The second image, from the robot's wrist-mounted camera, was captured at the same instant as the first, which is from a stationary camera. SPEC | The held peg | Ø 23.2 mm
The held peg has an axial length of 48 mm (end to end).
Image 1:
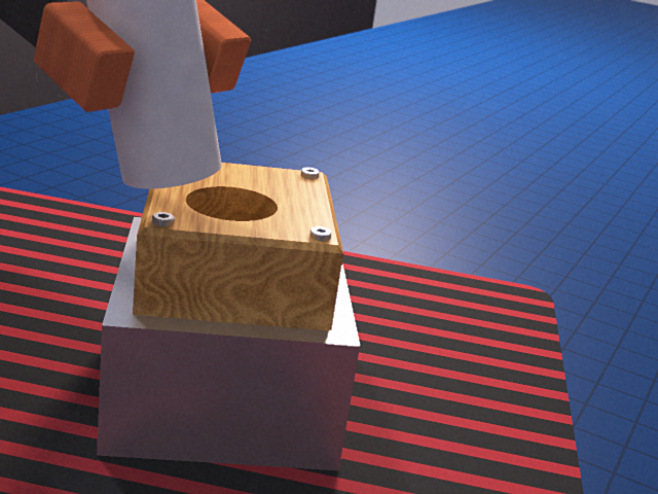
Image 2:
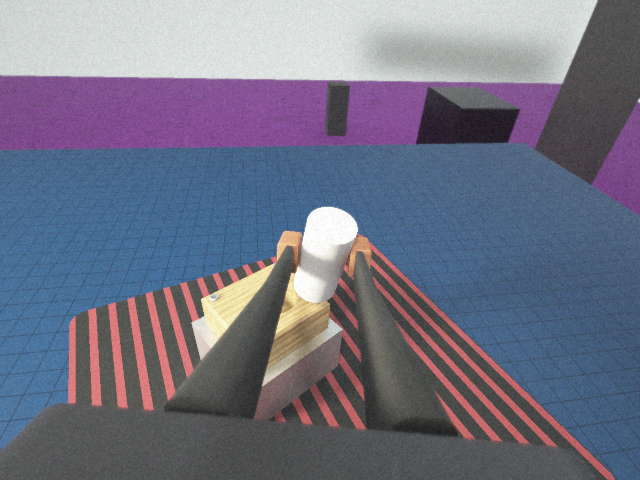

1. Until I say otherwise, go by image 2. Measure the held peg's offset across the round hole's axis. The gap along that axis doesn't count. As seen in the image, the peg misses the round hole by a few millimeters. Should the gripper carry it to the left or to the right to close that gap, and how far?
To the left, 21.5 mm
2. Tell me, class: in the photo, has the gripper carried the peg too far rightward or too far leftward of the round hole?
It has carried it too far rightward.
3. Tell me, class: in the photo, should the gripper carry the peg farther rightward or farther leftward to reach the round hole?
It should carry it farther leftward.
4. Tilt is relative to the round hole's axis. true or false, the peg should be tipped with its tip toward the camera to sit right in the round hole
true
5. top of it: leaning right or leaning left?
right
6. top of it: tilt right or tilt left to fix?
left
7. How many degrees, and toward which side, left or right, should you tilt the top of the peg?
7 degrees, left
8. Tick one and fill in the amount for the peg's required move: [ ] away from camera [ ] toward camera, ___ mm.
Away from camera, 1.7 mm
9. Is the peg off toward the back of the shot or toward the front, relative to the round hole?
Toward the front
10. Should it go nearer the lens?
No
